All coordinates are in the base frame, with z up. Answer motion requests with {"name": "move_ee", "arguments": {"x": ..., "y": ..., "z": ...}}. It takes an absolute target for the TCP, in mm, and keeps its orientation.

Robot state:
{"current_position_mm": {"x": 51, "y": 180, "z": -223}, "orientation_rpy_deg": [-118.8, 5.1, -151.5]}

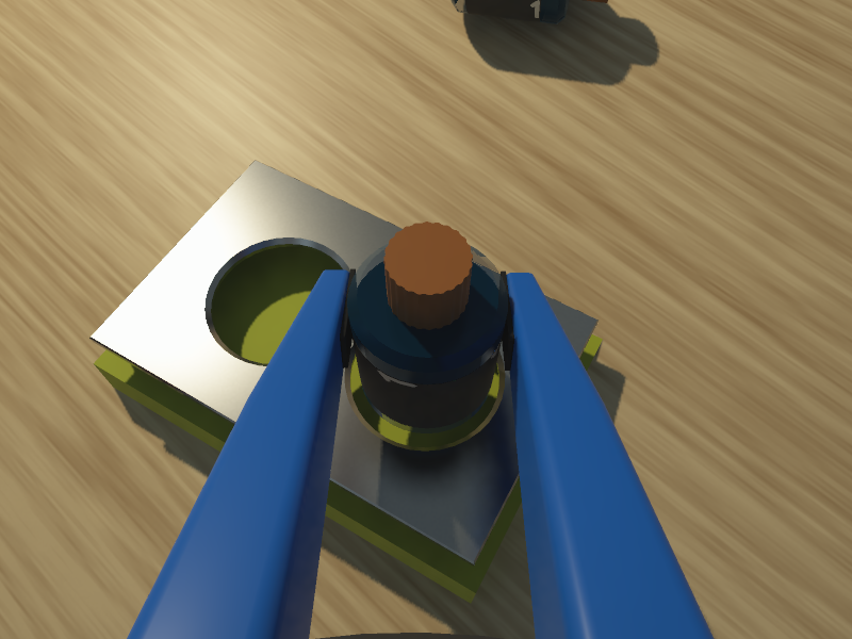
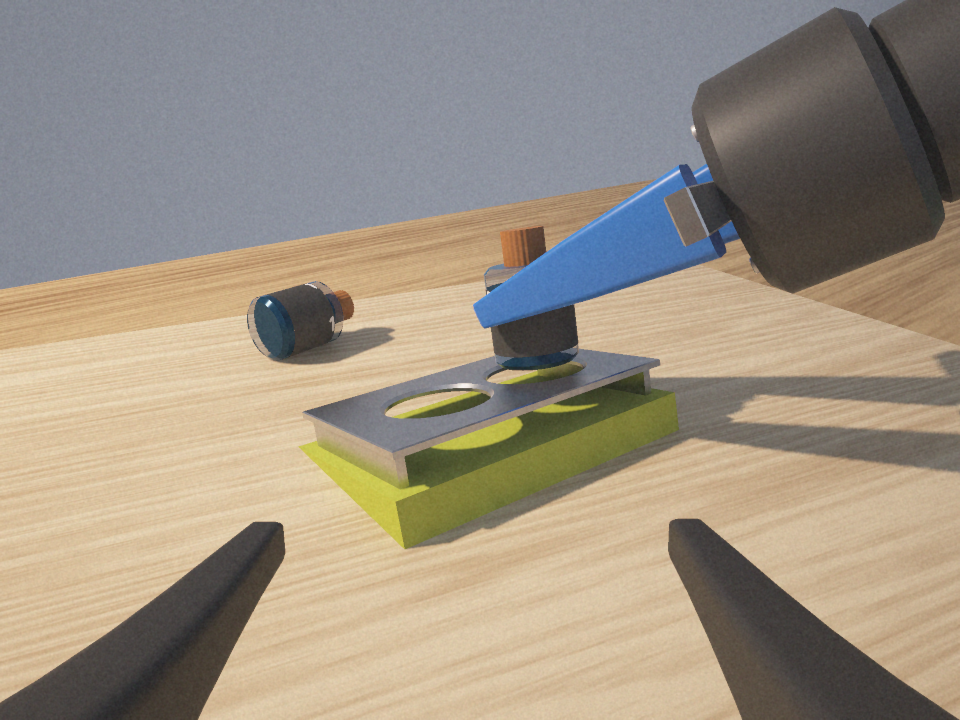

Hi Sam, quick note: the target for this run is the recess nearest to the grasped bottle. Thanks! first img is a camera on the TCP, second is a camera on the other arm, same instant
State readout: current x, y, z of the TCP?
{"x": 51, "y": 180, "z": -223}

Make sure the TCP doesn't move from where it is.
{"name": "move_ee", "arguments": {"x": 51, "y": 180, "z": -223}}
